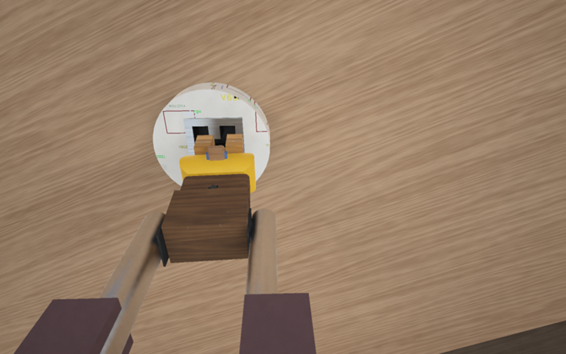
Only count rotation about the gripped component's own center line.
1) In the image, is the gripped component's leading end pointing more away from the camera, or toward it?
away
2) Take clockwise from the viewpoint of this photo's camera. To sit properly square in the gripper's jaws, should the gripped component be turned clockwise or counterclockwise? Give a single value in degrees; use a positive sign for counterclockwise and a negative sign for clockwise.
0.1
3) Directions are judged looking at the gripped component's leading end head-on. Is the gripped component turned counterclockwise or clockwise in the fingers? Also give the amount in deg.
0.1° counterclockwise
